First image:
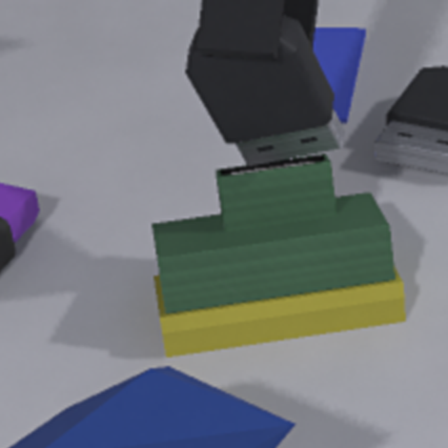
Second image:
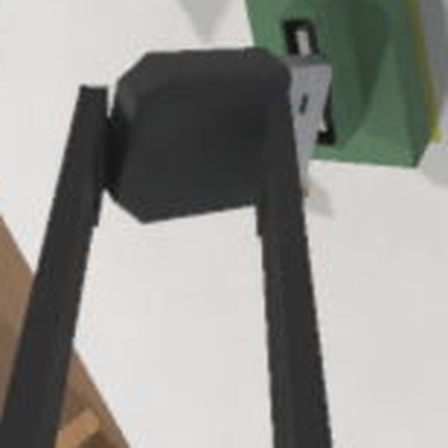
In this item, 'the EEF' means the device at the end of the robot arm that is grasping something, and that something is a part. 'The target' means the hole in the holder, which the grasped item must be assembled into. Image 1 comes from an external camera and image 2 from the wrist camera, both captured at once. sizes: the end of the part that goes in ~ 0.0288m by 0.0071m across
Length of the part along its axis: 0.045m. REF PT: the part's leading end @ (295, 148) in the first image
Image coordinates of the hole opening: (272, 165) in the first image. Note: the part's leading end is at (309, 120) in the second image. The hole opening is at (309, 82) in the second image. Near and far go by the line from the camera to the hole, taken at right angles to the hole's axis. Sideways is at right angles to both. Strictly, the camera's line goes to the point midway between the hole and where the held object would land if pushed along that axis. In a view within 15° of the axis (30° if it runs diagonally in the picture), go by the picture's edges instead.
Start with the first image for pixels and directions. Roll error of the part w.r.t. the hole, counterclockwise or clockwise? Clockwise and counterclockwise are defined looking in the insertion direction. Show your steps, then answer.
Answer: Across its leading end, its midline runs from (247, 157) to (344, 138)
Matched to the hole, that would run from (248, 170) to (343, 126)
So it's rolled about 19° clockwise
So: clockwise
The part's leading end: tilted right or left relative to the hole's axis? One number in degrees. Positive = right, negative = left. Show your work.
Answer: Leading end at (295, 148)
30 mm back along its center line: (254, 72)
If it were straight, that would be at (282, 37)
The difference has a component of 31.2 px left
At about 3.77 px/mm, that's 31.2 / 3.77 = 8.3 mm
Its tail end leans asin(8.3 / 30) = 16° that way, so its leading end points right
So: 16
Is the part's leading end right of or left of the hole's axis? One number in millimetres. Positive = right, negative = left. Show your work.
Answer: Leading end at (295, 148), hole at (272, 165)
Gap along the axis ≈ 3.8 mm
Pushed straight in, it lands at (297, 161)
Its miss has a component of 24.8 px right
Scale that way ≈ 3.63 px/mm
Offset = 24.8 / 3.63 = 6.8 mm
So: 6.8
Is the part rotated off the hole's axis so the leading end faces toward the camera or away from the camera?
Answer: away
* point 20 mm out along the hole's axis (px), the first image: (263, 92)
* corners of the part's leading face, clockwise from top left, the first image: (248, 148), (345, 128), (343, 148), (246, 167)
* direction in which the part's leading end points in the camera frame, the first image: [0.34, 0.49, 0.81]
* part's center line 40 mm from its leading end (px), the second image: (140, 138)
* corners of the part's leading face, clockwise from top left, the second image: (314, 51), (334, 67), (304, 189), (285, 170)
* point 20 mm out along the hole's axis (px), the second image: (271, 127)
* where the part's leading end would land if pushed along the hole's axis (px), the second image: (315, 112)
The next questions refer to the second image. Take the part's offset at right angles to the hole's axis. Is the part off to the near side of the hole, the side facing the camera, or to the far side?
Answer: far
